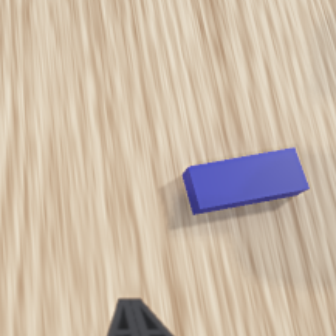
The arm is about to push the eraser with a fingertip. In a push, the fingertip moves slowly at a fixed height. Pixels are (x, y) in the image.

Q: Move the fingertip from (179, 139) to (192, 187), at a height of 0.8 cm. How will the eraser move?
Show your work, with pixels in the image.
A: In the image, it goes mostly down.
The center of mass is at (243, 181).
The push's line passes left of the center of mass.
Pushing down, left of the center of mass, turns it counterclockwise.
Answer: It slides, and turns counterclockwise by about 25° (seen from above).
